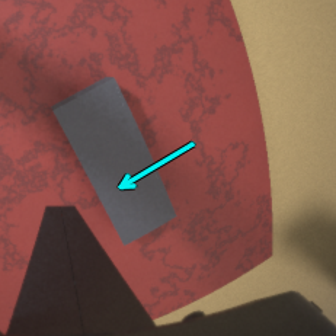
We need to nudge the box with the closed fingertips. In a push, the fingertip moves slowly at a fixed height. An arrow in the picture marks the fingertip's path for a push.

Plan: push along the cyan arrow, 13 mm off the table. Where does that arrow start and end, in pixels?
From (192, 144) to (121, 186)

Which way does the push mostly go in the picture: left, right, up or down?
left

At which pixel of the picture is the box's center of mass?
(117, 164)

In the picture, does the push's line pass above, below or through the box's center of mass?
Below it

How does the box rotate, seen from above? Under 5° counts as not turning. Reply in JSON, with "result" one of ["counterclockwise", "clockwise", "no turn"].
{"result": "clockwise"}
